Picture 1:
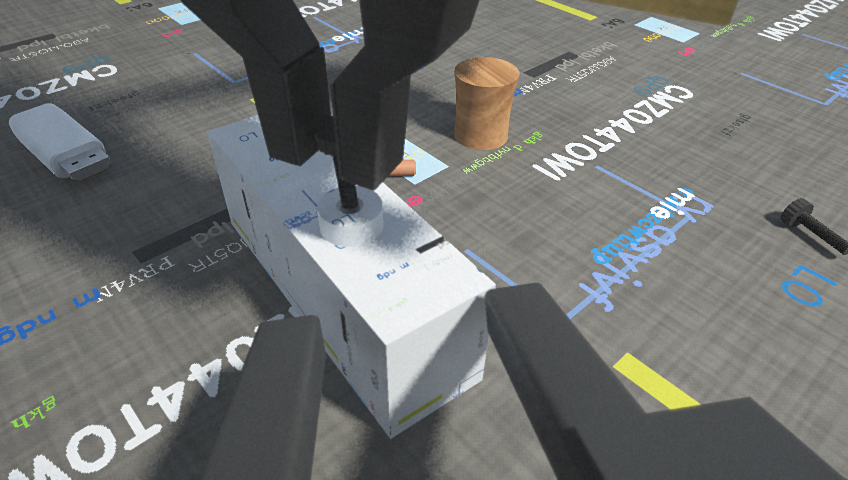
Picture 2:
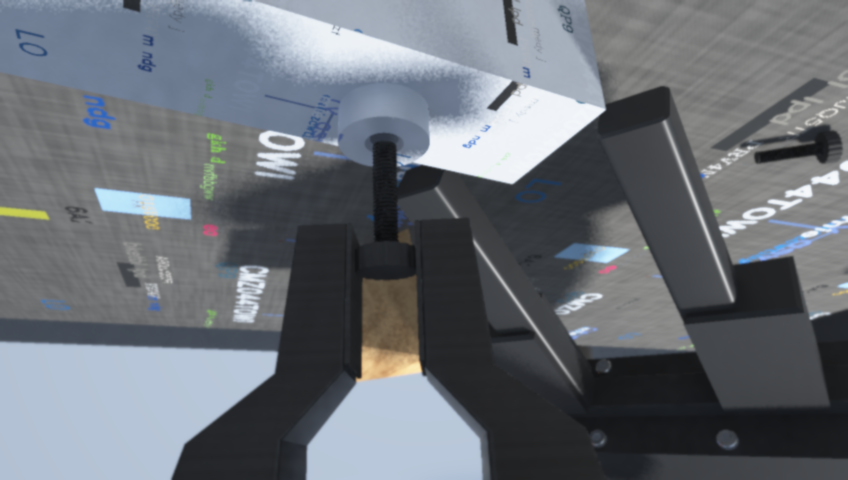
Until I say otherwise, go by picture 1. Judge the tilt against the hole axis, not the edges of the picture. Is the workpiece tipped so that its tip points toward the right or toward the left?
Its tip points toward the right.

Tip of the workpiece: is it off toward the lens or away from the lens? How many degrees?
Away from the lens, 4.4°

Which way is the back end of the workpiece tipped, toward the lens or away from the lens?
Toward the lens

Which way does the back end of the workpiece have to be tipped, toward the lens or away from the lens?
Away from the lens
